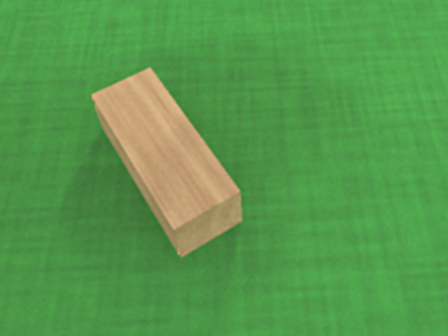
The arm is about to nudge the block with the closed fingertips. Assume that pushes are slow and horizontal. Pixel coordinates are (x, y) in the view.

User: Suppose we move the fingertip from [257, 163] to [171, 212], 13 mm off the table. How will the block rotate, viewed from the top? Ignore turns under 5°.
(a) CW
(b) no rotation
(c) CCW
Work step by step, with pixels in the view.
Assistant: In the view, it goes mostly left.
The center of mass is at [164, 156].
The push's line passes below the center of mass.
Pushing left, below the center of mass, turns it clockwise.
Answer: a
